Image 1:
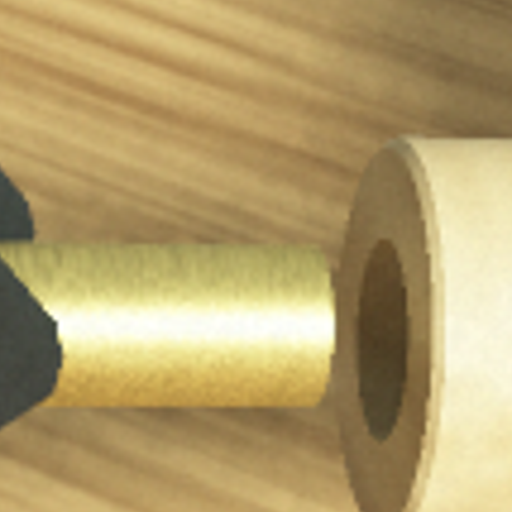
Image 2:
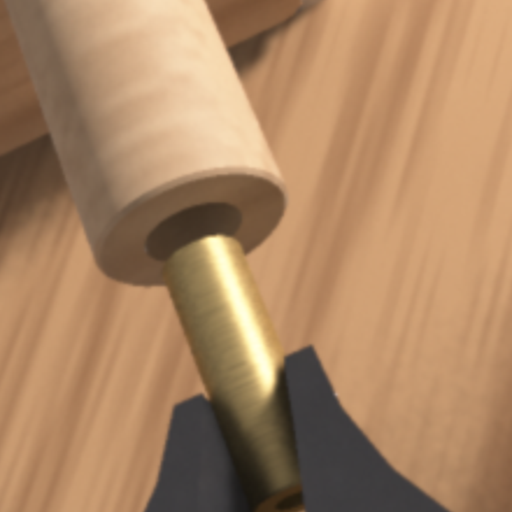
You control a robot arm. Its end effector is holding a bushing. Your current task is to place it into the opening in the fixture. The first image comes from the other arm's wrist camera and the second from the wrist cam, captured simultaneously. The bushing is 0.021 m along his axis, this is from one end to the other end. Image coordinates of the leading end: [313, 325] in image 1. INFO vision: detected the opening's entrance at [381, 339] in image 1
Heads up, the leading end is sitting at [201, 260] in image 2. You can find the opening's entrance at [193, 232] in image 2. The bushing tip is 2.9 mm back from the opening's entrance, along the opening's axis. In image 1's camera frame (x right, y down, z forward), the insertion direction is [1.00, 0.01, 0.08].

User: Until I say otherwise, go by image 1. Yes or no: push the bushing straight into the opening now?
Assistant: Yes. It's lined up and straight, so slide it straight in.
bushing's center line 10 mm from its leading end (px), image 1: [71, 324]
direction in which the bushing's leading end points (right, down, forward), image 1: [1.00, 0.00, 0.08]
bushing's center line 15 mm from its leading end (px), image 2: [267, 427]
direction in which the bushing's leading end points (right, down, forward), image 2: [-0.30, -0.81, 0.50]
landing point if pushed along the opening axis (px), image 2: [189, 231]
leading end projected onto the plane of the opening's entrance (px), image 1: [382, 326]
